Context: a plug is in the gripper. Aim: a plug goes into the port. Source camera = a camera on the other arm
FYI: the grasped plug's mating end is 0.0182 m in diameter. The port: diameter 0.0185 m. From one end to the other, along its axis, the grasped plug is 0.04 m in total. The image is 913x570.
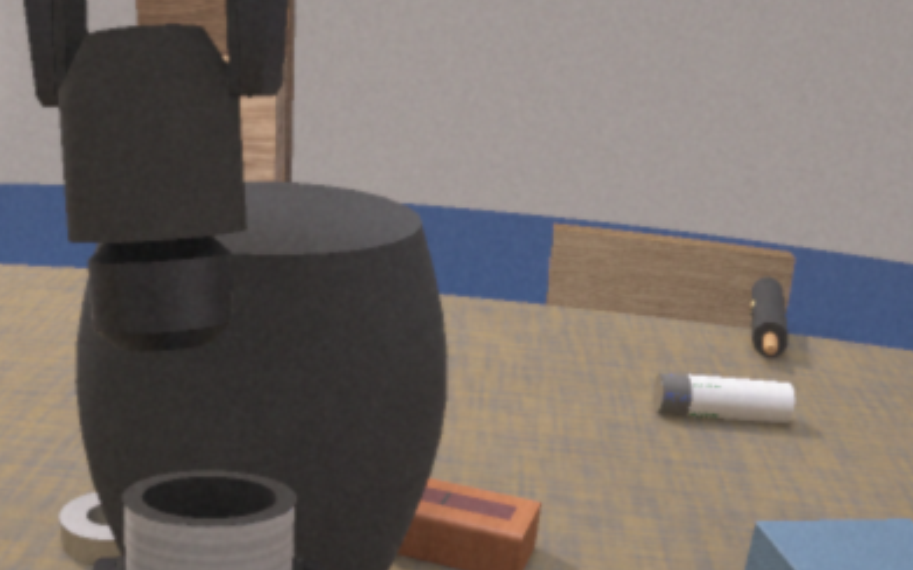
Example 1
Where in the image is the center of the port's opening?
(209, 496)
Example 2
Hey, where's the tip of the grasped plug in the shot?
(164, 342)
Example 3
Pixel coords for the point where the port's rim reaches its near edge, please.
(210, 519)
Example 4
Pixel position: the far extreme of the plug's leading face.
(165, 335)
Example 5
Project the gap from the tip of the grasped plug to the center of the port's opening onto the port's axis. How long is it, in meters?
0.0218 m
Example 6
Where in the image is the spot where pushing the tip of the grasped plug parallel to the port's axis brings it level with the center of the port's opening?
(165, 504)
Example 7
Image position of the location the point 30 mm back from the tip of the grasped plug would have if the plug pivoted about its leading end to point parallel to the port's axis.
(165, 108)
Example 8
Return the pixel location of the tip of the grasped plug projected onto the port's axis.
(210, 338)
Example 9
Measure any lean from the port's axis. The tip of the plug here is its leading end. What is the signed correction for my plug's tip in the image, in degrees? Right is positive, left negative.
-4°
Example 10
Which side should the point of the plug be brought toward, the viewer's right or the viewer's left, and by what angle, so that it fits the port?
The viewer's left, 4°
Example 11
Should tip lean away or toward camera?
away
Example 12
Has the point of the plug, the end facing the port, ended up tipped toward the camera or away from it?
Toward the camera
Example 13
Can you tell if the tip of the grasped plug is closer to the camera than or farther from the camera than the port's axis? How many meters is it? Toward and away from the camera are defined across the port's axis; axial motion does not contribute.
closer, 0.0032 m
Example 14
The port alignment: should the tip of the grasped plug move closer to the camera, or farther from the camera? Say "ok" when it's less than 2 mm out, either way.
farther
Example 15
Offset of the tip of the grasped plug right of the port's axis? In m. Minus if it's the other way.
-0.0060
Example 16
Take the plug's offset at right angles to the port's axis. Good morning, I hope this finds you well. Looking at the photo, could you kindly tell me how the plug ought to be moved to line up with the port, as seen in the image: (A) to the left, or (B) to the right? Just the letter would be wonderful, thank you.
B
